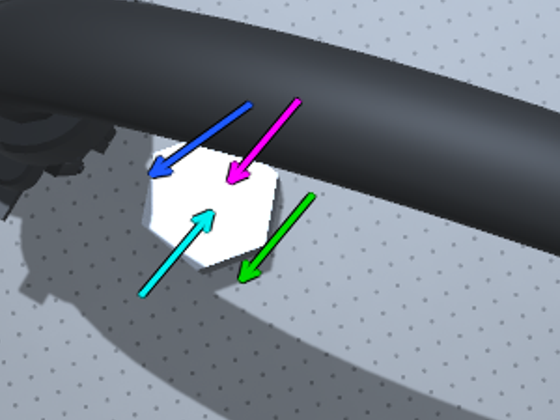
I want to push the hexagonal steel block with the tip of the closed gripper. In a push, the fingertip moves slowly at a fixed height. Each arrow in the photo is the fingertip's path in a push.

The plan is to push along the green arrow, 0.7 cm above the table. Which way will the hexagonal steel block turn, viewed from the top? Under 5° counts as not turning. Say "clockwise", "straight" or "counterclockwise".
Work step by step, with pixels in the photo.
The push goes from [311, 195] to [242, 279].
In the photo, it goes mostly down.
The center of mass is at [212, 202].
The push's line passes right of the center of mass.
Pushing down, right of the center of mass, turns it clockwise.
Answer: clockwise
